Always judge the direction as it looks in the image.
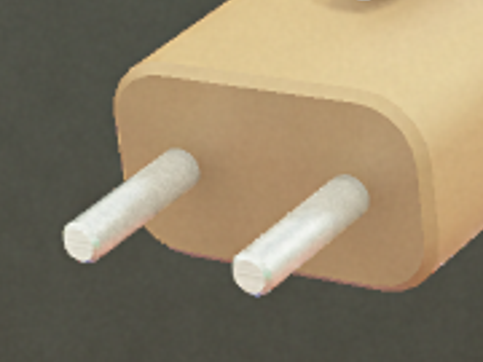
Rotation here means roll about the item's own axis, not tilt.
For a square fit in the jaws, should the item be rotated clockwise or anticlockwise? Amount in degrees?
Clockwise, 5°
